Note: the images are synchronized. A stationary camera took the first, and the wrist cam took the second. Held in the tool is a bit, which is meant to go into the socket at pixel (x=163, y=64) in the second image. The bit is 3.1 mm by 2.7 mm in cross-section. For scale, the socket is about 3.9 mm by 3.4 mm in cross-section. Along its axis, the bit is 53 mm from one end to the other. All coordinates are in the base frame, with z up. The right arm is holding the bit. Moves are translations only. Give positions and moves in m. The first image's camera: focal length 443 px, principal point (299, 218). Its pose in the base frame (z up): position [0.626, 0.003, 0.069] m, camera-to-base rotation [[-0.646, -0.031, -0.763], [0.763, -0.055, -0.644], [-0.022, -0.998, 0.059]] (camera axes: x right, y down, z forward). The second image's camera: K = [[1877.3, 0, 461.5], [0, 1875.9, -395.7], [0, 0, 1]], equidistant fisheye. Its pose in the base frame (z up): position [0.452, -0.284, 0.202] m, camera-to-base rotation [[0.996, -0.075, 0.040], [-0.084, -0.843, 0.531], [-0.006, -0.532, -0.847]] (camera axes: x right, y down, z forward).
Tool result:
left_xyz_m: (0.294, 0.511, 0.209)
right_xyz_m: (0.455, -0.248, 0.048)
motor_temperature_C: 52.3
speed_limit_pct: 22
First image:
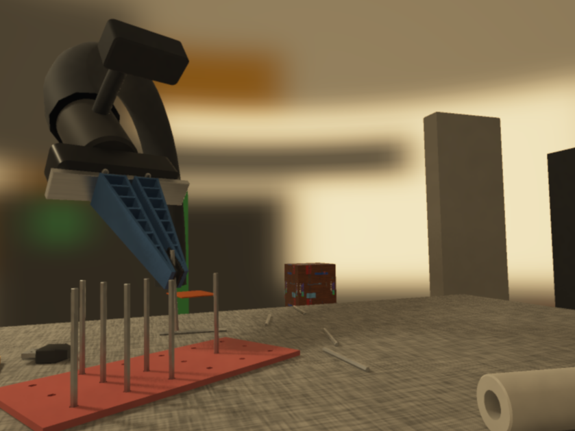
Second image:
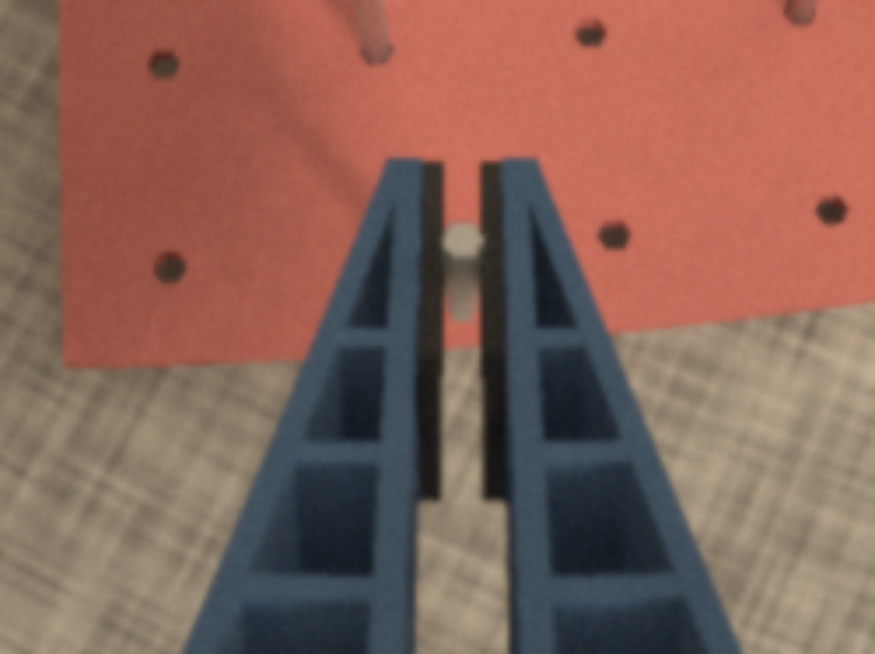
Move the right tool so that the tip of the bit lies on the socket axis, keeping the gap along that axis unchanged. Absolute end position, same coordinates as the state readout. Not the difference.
(0.424, -0.216, 0.048)
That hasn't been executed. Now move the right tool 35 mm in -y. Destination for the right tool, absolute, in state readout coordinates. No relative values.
(0.455, -0.283, 0.048)
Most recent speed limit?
22%
